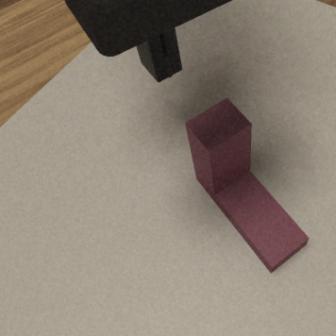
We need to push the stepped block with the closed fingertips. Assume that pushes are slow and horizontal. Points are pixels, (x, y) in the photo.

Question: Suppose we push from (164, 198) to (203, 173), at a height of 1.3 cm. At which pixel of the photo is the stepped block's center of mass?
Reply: (234, 176)

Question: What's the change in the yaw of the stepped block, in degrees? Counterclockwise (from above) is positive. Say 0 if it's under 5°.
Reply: -13
